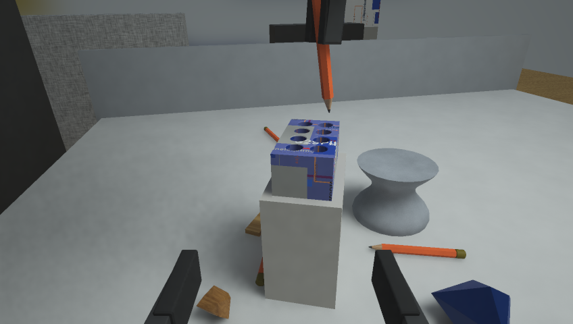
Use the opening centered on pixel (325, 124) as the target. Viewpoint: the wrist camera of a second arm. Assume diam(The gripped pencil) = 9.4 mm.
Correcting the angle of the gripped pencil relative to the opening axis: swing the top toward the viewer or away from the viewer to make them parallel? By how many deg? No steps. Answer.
8° away
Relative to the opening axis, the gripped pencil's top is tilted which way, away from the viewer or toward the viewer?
Toward
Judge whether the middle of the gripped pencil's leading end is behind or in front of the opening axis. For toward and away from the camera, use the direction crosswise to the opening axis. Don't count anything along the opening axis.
In front
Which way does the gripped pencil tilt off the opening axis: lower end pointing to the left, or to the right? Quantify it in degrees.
7° right
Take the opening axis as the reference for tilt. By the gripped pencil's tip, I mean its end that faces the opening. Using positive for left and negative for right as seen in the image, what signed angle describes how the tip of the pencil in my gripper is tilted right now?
-7°
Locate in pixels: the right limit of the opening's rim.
[332, 124]
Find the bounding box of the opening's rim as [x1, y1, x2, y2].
[318, 122, 332, 127]
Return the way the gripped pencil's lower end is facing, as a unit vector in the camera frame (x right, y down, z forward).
[0.16, 0.84, 0.52]
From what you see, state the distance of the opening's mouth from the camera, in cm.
30.3 cm
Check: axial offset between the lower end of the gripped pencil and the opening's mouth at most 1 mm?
No
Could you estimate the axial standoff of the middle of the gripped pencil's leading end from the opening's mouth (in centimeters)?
1.90
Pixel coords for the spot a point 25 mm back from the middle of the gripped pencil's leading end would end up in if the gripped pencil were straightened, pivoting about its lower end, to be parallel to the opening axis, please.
[330, 82]
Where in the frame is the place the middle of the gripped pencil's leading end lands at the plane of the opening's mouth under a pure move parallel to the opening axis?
[328, 133]
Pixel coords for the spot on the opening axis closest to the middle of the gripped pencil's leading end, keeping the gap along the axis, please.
[326, 104]
